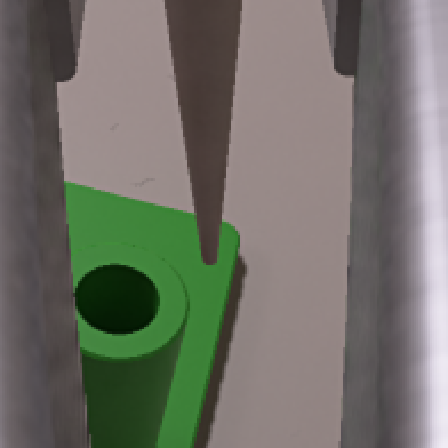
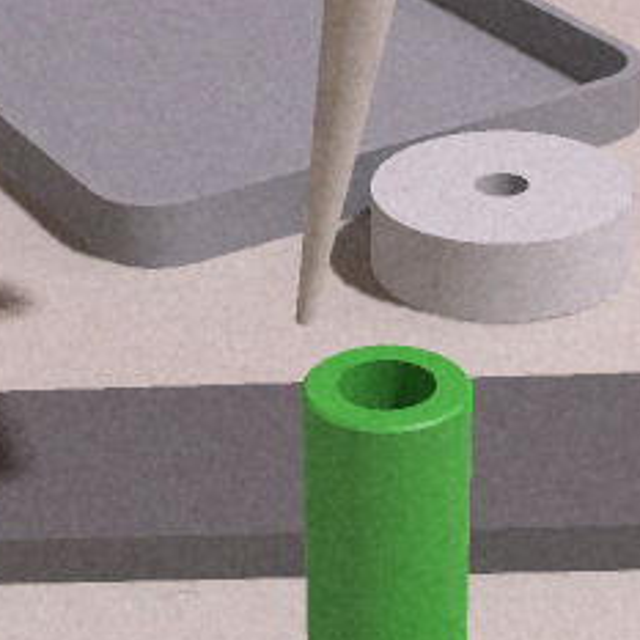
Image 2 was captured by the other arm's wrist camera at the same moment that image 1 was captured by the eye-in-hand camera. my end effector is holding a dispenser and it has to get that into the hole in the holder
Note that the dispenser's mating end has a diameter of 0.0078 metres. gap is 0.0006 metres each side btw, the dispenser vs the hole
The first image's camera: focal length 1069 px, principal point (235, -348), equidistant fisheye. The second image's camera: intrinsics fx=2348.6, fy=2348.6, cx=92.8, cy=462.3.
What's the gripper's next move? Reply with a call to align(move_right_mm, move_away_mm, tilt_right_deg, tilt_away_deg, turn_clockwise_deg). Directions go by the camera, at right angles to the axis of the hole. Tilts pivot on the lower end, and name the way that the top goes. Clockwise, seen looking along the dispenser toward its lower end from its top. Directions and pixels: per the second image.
align(7.2, 4.8, -10, 0, 0)
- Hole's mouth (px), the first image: (117, 298)
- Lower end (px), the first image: (209, 259)
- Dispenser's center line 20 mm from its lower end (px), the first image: (206, 126)
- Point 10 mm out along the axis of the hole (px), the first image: (123, 252)
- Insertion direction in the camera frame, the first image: [-0.14, 0.89, 0.43]
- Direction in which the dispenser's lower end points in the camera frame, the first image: [0.00, 0.94, 0.35]
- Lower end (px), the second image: (304, 321)
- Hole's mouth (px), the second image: (386, 384)
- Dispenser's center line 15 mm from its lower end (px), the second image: (330, 166)
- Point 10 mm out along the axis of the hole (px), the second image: (386, 286)
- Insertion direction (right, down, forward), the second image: [0.07, 0.85, 0.53]
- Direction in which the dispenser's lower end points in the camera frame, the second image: [-0.10, 0.83, 0.55]
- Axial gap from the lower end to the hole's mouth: 9.3 mm
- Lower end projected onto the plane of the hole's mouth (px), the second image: (306, 413)
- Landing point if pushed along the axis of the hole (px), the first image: (198, 302)
